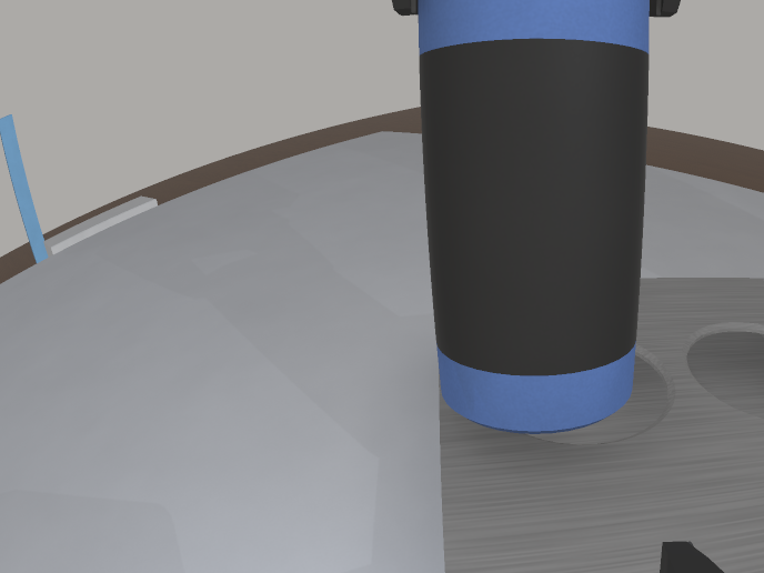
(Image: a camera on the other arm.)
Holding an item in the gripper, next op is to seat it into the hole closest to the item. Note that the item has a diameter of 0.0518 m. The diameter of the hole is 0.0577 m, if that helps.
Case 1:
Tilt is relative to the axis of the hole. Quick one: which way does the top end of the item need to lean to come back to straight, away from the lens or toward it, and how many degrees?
Toward the lens, 8°
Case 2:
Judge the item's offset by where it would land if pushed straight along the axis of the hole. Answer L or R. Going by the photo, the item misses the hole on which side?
L
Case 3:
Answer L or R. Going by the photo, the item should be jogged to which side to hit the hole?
R
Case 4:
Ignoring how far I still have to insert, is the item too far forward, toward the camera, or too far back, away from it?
It's too far forward.
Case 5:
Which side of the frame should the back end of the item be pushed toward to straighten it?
Right
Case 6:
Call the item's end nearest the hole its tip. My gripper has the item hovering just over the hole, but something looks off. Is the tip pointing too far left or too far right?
Too far right.
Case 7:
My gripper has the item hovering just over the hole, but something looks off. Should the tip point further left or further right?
Further left.
